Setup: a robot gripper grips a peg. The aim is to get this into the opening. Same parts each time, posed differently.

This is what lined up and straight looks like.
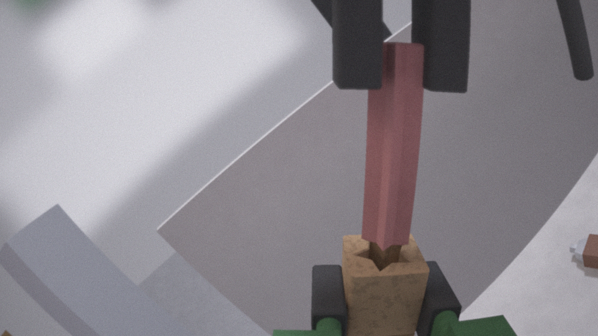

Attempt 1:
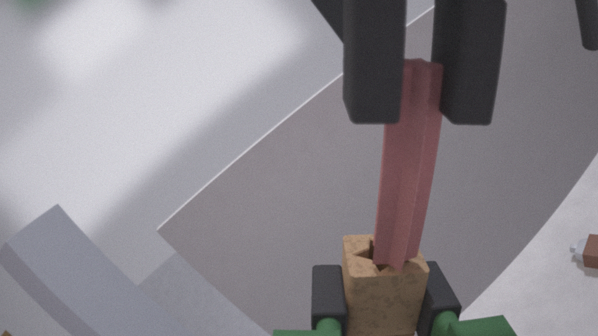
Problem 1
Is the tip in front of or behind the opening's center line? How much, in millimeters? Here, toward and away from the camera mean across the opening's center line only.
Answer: in front, 3.5 mm
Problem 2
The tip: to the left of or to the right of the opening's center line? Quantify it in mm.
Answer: right, 2.7 mm
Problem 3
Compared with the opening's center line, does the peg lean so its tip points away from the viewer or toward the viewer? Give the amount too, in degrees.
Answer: away, 8°
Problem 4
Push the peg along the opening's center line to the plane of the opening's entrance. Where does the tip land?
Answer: (391, 260)

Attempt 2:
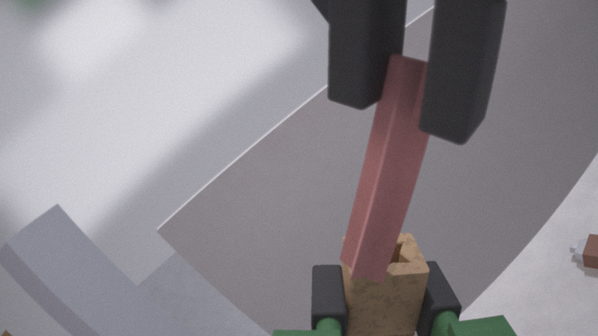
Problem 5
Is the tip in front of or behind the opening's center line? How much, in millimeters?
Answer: in front, 12.2 mm
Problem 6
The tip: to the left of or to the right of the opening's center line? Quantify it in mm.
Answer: left, 5.3 mm
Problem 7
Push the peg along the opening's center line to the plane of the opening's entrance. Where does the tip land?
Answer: (363, 275)

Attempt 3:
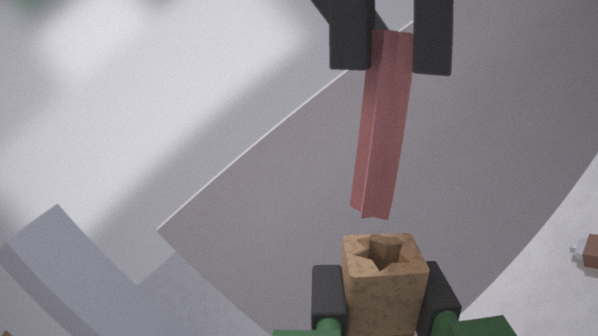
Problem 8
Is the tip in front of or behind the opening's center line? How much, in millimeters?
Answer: behind, 10.8 mm
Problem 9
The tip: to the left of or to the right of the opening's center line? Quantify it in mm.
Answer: left, 5.1 mm
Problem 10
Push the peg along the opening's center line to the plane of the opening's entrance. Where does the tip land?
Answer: (369, 233)

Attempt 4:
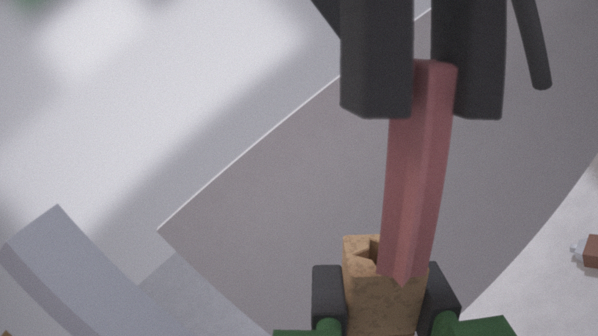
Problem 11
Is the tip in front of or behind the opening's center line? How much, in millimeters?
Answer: in front, 10.2 mm
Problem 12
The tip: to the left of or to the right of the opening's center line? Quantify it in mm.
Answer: right, 5.5 mm
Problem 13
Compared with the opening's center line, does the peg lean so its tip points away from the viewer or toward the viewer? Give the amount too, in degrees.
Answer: away, 4°
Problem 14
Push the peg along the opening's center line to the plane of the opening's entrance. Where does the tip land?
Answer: (399, 274)

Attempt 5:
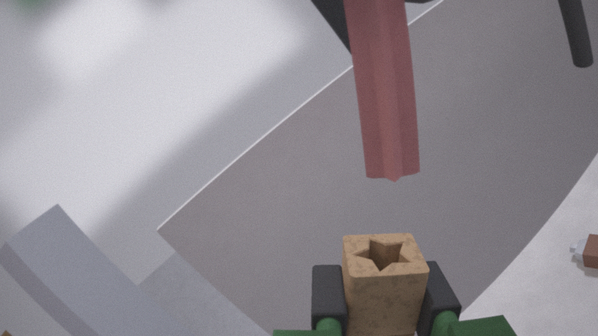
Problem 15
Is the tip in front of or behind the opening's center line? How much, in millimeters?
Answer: in front, 3.4 mm
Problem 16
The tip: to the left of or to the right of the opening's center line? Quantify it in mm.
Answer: right, 0.3 mm
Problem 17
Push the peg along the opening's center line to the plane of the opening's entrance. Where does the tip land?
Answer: (384, 259)

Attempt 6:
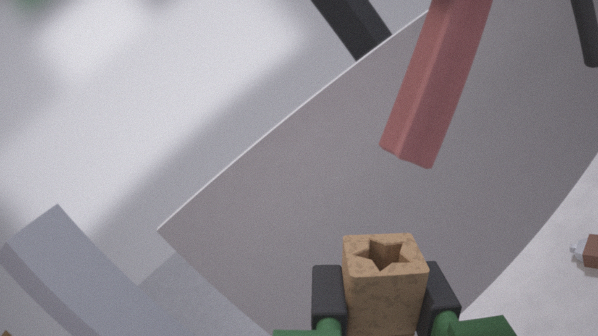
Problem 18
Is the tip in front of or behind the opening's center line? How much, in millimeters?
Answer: in front, 10.5 mm
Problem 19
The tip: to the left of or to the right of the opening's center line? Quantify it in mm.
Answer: right, 3.4 mm
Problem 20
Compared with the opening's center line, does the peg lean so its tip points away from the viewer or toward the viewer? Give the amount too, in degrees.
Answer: toward, 11°
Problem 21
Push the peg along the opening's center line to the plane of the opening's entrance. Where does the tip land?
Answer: (392, 274)
